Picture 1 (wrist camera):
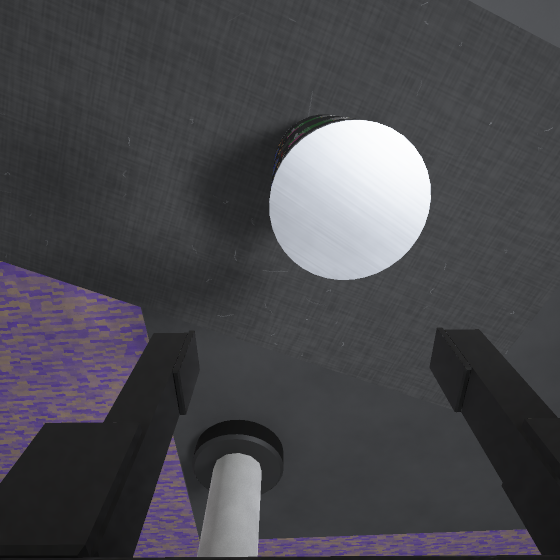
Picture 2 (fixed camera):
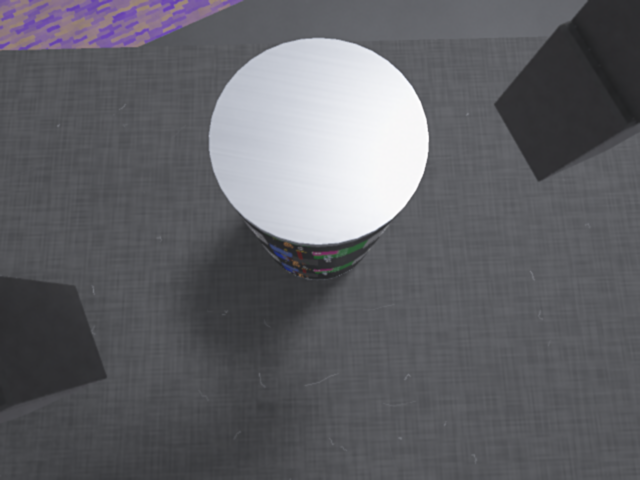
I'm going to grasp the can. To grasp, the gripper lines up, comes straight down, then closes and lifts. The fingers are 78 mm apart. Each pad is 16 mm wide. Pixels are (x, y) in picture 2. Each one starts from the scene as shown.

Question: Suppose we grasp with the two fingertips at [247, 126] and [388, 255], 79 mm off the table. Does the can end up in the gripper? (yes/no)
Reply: yes

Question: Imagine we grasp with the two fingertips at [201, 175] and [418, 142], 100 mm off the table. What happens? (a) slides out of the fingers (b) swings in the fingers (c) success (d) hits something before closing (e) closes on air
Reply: c

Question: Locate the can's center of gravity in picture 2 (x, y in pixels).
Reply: [318, 194]

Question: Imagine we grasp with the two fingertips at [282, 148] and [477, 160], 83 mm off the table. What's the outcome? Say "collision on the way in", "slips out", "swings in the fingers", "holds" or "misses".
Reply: collision on the way in

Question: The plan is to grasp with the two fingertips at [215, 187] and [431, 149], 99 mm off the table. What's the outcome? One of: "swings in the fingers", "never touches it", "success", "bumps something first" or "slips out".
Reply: success

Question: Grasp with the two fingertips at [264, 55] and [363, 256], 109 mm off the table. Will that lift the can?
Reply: Yes.

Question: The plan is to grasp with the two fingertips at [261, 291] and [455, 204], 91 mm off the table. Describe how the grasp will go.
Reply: It slips out as the fingers close.

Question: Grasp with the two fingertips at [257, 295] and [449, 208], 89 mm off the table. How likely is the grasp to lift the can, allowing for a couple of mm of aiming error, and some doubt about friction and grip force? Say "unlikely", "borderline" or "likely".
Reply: unlikely

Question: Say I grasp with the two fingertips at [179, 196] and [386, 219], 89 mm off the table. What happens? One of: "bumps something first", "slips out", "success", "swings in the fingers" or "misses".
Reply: bumps something first

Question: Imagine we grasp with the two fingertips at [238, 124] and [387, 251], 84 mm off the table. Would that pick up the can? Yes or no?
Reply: Yes

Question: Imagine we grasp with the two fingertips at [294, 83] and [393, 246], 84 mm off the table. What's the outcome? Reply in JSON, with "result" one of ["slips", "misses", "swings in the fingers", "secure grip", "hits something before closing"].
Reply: {"result": "secure grip"}
